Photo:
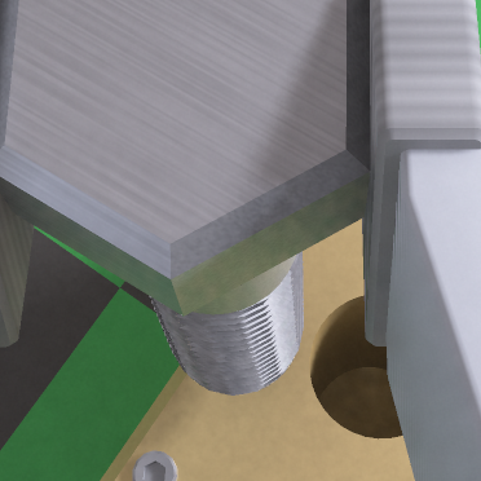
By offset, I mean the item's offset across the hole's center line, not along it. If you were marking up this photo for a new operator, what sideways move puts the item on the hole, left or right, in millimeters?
Right, 17.3 mm
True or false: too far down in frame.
False
